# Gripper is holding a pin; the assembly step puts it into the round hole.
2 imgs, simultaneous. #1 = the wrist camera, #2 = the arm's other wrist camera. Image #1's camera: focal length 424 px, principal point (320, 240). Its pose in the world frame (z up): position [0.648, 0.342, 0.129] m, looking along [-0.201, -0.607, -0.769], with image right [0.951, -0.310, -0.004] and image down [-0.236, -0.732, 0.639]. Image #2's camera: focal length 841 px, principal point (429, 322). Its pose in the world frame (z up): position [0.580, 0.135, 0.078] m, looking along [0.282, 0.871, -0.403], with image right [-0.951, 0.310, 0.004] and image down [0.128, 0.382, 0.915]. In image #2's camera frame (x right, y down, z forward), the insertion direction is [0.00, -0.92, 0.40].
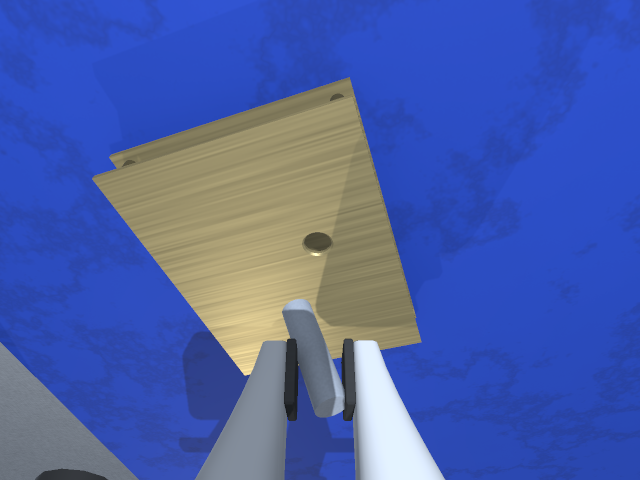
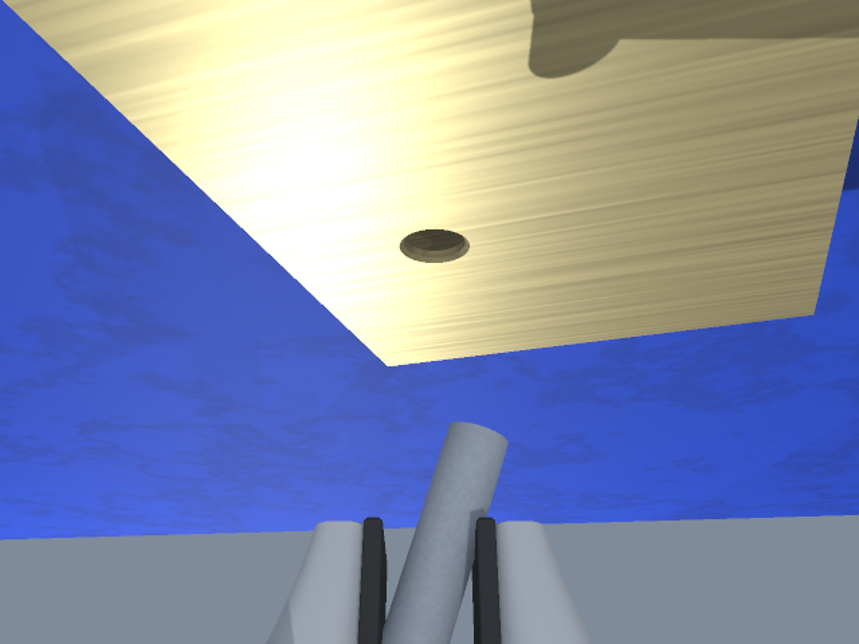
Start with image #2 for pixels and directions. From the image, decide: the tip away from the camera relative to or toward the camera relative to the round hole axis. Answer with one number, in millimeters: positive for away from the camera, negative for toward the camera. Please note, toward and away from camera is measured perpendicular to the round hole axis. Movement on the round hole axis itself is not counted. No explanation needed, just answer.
0.5

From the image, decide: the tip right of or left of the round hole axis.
right

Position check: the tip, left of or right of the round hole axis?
right

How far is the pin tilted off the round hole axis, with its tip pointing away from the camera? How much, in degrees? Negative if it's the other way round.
1
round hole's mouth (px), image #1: (317, 244)
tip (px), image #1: (296, 309)
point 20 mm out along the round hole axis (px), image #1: (317, 284)
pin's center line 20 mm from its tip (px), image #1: (316, 363)
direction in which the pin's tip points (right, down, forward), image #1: [-0.31, -0.61, 0.73]
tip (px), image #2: (478, 434)
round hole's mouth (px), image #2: (434, 246)
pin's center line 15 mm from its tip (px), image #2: (448, 533)
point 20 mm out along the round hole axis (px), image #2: (435, 363)
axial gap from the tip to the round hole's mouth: 31.1 mm
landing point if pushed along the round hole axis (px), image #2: (473, 247)
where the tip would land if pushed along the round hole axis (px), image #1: (300, 243)

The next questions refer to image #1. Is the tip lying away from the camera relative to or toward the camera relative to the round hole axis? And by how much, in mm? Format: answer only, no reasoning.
0.0 mm
